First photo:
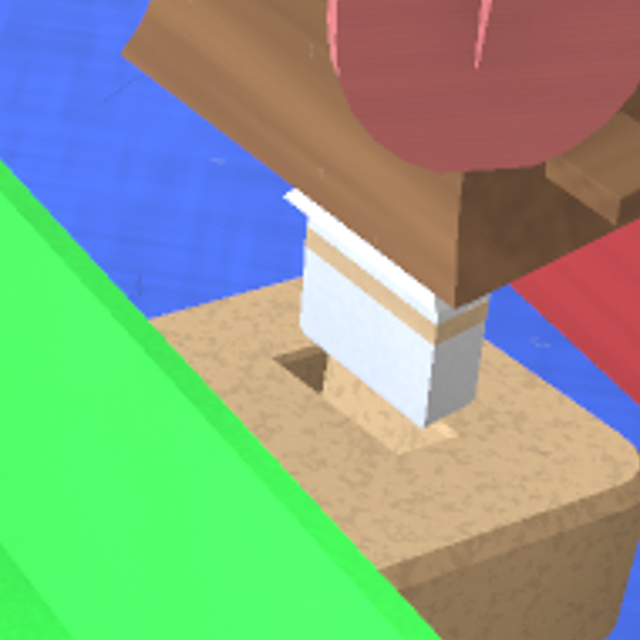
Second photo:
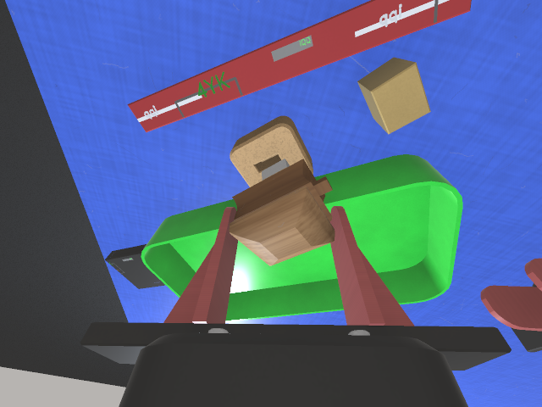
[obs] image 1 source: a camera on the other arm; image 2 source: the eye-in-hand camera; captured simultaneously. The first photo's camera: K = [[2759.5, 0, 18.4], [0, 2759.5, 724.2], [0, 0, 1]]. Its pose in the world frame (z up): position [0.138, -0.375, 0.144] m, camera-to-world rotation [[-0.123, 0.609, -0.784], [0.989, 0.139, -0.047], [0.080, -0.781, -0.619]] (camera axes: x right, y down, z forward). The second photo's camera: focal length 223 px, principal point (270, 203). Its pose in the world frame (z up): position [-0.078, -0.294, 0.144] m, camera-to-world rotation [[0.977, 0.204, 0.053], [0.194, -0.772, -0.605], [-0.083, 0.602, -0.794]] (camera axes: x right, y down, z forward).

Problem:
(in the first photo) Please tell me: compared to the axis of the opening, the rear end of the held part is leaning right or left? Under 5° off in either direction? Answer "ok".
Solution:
ok

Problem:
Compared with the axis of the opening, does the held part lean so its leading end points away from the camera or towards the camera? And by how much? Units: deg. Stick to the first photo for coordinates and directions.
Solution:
10° away

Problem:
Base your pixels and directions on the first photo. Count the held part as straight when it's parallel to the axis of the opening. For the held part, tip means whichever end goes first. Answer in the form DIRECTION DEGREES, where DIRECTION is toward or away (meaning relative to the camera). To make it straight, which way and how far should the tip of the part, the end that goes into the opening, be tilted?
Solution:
toward 10

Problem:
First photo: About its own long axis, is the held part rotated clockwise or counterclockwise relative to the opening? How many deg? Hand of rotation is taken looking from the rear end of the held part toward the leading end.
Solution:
2° counterclockwise

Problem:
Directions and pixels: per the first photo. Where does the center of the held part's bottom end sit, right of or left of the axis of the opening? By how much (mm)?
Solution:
1.4 mm right

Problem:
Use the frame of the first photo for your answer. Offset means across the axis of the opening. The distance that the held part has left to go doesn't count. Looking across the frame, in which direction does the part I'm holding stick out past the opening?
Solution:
To the right.

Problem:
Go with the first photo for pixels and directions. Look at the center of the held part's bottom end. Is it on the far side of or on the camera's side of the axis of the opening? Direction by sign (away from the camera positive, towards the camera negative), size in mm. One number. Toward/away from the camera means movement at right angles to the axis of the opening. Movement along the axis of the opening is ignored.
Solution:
-4.9

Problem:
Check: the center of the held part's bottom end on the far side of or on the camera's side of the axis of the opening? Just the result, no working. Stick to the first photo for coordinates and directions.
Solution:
camera's side

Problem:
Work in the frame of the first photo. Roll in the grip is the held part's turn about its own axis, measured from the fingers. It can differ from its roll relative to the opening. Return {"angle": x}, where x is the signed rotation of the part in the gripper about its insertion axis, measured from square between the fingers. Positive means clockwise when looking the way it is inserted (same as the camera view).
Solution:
{"angle": -29}

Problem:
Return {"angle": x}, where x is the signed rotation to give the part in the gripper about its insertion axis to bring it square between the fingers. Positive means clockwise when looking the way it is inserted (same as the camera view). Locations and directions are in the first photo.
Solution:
{"angle": 29}

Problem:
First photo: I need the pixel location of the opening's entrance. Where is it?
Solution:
(363, 395)

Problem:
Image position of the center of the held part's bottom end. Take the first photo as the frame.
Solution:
(385, 368)

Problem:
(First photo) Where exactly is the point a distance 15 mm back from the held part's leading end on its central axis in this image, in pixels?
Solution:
(400, 228)

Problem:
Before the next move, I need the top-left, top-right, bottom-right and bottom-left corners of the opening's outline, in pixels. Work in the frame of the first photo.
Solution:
(279, 359), (330, 344), (450, 433), (398, 449)

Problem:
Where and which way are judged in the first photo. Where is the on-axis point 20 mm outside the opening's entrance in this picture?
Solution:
(400, 194)

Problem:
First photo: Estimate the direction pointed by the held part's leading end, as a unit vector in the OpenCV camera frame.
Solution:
[0.02, 0.68, 0.73]

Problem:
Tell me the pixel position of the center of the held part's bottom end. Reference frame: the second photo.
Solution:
(275, 167)

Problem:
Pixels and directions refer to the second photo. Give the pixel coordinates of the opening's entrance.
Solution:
(268, 163)

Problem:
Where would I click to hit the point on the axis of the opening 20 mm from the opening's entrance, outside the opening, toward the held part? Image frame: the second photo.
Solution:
(264, 179)

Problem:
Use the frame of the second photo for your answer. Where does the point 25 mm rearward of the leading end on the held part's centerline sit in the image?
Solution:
(279, 194)

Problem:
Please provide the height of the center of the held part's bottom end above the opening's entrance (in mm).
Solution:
6.0

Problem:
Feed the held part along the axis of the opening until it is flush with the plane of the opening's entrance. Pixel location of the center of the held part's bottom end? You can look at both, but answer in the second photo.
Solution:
(276, 163)

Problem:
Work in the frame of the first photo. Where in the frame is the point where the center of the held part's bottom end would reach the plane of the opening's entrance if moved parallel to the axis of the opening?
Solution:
(374, 426)

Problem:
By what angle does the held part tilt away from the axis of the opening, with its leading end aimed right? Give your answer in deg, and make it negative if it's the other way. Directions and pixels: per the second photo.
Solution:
-9

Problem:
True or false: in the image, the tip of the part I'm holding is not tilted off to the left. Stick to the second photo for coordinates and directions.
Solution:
False

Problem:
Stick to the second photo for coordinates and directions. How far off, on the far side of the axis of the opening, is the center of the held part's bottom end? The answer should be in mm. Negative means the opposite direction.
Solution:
-0.8

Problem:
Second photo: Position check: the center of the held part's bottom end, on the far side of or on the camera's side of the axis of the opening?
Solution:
camera's side
